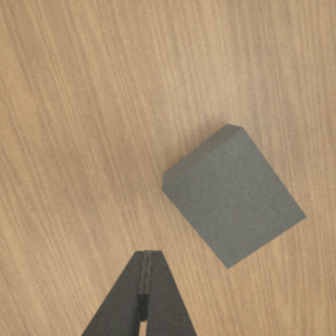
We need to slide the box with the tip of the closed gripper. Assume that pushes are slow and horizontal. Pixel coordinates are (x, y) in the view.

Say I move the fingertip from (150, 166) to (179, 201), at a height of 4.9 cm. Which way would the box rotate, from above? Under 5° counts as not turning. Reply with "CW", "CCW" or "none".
CCW
